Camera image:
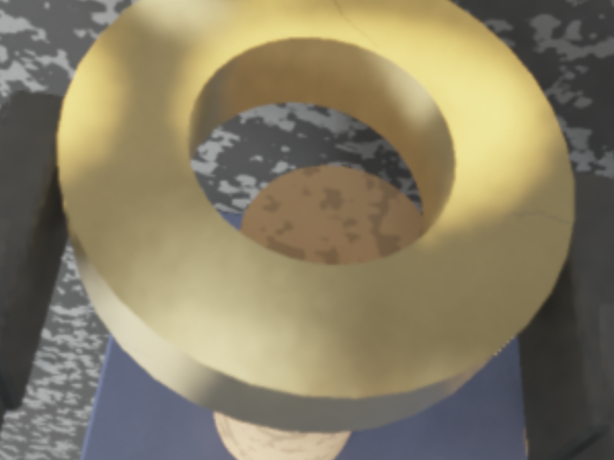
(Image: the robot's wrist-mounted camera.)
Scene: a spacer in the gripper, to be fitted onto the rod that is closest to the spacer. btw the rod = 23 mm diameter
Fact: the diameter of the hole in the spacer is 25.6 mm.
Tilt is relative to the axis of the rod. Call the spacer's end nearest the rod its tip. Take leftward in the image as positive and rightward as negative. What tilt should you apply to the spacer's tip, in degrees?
-2°
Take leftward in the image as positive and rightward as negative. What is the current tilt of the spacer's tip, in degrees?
2°
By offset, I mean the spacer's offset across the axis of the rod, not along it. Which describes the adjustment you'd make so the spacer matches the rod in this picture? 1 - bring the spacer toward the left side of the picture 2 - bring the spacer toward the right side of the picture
2
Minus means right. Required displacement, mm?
-5.0 mm
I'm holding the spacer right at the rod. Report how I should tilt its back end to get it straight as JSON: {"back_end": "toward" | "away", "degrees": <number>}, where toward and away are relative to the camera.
{"back_end": "away", "degrees": 3}
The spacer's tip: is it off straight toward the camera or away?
Away, by 3°.
